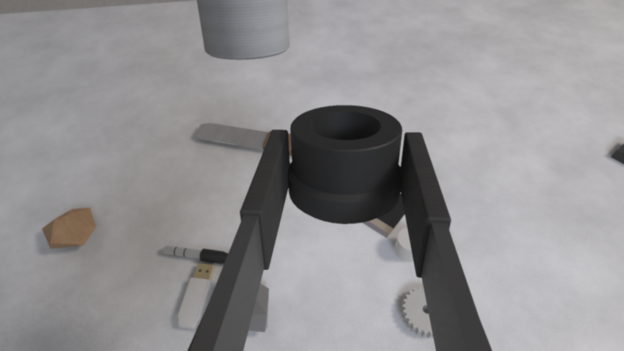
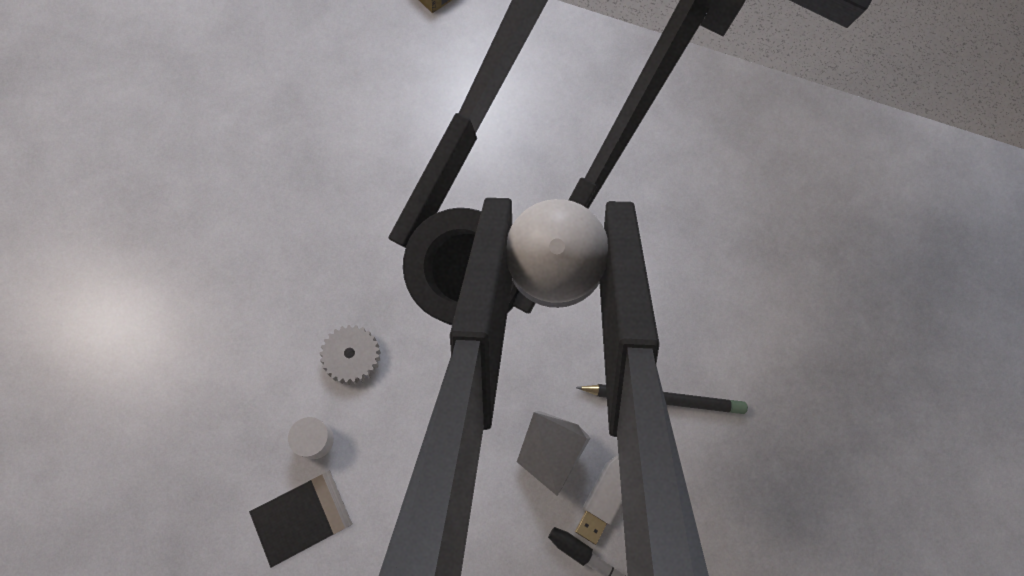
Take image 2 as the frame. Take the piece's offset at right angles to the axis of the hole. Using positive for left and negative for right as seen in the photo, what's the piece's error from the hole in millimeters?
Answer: -26.5 mm
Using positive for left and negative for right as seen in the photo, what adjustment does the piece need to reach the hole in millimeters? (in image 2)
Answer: +26.5 mm
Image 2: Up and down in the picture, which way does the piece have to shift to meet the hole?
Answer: Up
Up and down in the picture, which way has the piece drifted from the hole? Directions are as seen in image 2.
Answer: Down
